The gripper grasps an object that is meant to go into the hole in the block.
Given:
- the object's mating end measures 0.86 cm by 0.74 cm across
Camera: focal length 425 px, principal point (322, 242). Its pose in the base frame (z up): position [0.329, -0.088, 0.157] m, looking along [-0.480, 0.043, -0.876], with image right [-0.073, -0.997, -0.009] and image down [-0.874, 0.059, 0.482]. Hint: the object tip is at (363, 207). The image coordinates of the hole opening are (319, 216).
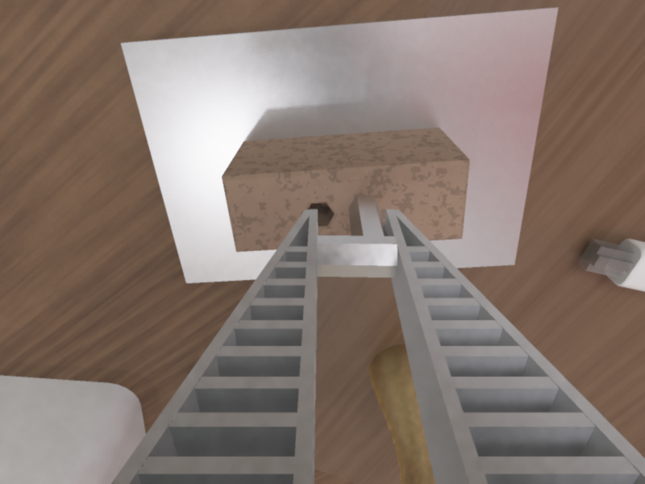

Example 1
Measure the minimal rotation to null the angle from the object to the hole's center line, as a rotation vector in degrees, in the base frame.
[1, -6, 0]

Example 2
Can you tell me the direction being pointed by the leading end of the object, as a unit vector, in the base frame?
[-0.11, -0.01, -0.99]

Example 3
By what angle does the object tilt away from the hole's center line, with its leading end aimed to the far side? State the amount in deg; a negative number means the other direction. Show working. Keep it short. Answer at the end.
If it were straight, the object would be seen about 25° from end-on
It's seen about 18° from end-on
Its tail end leans 25 - 18 = 7° to the near side, so its leading end points to the far side
Answer: 7

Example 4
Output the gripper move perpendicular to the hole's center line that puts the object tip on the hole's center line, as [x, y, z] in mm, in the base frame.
[-4.3, 12.8, 0.0]

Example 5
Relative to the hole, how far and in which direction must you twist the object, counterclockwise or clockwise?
Twist it 4° counterclockwise.

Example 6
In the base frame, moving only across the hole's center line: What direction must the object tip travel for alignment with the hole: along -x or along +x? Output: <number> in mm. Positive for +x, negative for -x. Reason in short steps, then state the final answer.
Move right ≈ -12.8 mm, along [0.01, -1.00, 0.00]
Move to the far side ≈ 4.2 mm, along [-1.00, -0.01, 0.00]
x: -12.8 × 0.01 + 4.2 × -1.0 = -4.3 mm
Answer: -4.3

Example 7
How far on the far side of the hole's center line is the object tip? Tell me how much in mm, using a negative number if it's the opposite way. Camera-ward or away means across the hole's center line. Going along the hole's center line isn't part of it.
-4.2

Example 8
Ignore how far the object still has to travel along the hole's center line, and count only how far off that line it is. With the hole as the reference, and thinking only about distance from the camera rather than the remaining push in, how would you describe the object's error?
Closer to the camera than the target
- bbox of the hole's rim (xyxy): [305, 203, 333, 227]
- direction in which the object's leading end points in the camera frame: [0.03, -0.38, 0.92]
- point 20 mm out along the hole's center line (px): (318, 249)
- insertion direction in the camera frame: [0.01, -0.48, 0.88]

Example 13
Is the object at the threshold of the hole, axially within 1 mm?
no
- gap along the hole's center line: 5.2 mm
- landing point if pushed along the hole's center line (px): (362, 199)
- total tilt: 6°
